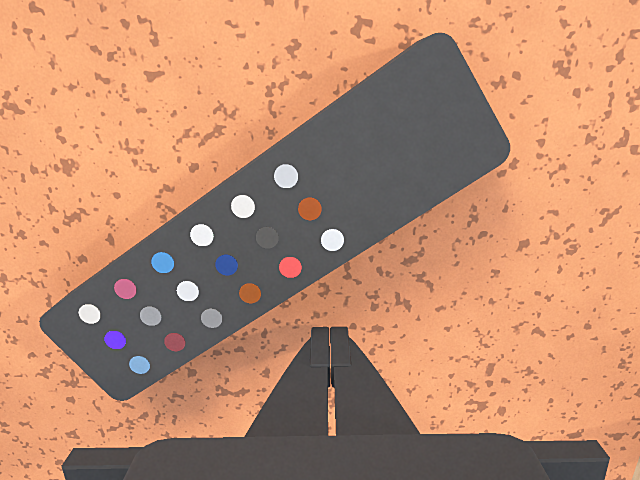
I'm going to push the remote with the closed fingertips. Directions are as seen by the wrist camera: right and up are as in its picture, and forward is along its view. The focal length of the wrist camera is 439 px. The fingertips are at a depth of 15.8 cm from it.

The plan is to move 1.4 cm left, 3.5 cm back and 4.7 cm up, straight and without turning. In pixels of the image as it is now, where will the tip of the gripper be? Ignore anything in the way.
(281, 196)

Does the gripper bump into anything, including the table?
Yes.
